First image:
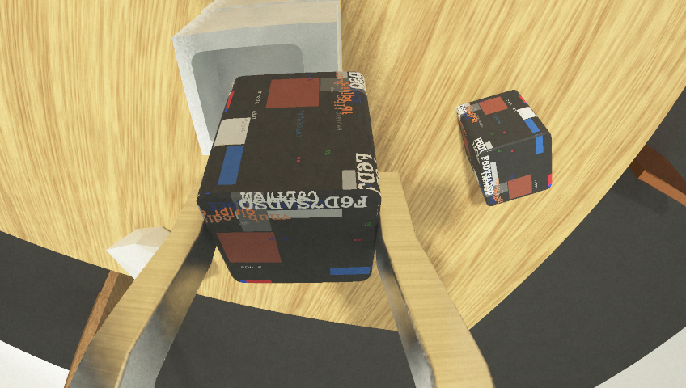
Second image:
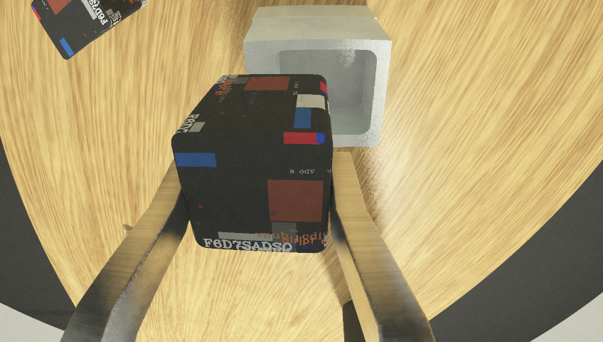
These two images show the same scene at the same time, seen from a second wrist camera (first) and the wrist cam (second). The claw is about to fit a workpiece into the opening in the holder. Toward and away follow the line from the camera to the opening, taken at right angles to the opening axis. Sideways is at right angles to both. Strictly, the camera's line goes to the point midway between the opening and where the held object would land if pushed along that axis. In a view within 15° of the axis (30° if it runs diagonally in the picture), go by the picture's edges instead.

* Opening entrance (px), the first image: (251, 98)
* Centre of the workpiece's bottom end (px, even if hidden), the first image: (301, 123)
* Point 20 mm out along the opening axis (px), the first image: (242, 119)
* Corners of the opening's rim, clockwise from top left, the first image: (188, 53), (301, 42), (310, 142), (211, 146)
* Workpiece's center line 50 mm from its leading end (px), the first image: (295, 220)
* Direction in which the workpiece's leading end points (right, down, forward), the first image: [-0.03, -0.76, 0.65]
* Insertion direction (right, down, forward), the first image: [0.00, -0.67, 0.74]
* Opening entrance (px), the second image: (325, 95)
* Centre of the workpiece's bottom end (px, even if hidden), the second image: (272, 123)
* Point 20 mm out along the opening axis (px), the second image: (328, 113)
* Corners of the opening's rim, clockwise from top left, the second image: (273, 50), (377, 50), (369, 134), (279, 135)
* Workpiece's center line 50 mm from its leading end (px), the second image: (257, 183)
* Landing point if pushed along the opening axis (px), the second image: (276, 97)
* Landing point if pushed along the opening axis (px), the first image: (306, 94)
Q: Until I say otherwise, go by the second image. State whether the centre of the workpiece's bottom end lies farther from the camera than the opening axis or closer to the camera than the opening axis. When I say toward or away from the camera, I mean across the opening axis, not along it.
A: Farther
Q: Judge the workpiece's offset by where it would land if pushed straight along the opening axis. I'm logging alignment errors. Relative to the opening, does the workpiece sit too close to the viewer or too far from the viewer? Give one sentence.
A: It sits too far from the viewer.
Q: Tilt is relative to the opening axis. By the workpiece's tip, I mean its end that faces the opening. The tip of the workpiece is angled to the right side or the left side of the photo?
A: It is angled to the right side.
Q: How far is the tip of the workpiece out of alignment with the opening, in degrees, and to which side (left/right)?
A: 2 degrees, right
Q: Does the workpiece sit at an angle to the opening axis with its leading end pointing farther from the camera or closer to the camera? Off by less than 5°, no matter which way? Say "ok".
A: Farther
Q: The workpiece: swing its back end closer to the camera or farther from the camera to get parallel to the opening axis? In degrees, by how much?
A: Farther, 8°
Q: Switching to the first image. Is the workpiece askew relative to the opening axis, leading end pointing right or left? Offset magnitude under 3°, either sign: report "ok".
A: Left
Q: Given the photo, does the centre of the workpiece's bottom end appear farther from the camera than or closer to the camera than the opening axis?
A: Closer
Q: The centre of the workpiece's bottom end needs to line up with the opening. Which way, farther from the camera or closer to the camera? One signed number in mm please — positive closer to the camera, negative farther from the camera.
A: -10.9
